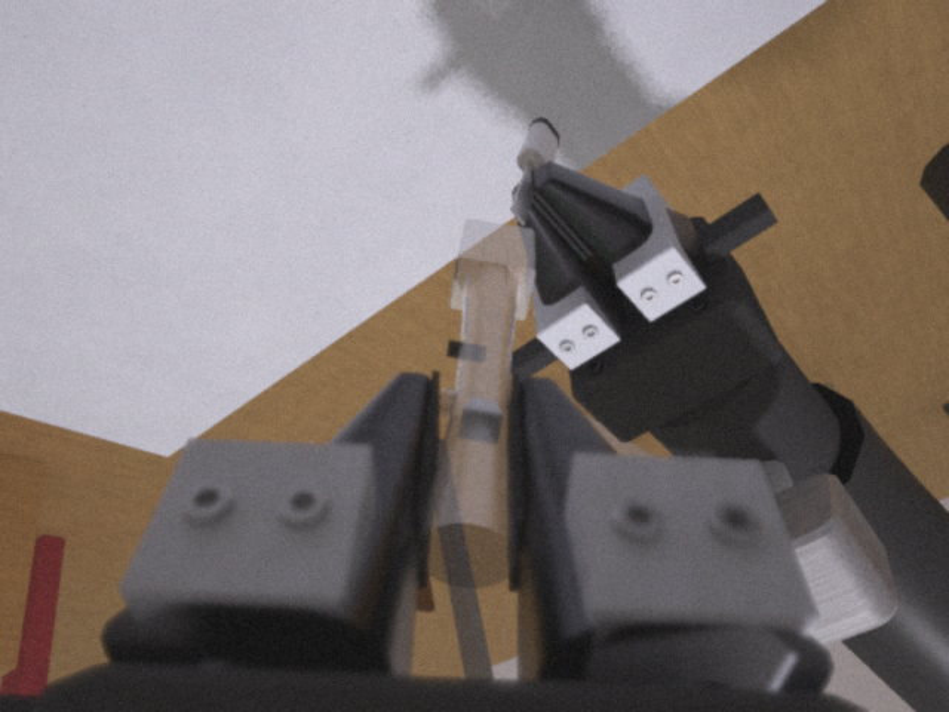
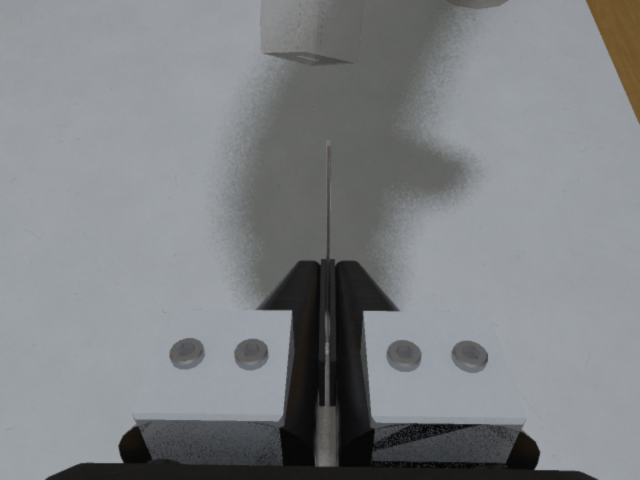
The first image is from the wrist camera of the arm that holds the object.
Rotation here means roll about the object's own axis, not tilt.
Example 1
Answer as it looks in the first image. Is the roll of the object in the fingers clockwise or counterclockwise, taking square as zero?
clockwise
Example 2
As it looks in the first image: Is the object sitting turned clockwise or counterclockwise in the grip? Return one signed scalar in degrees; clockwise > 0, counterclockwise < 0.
7
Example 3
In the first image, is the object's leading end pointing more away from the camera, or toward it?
away
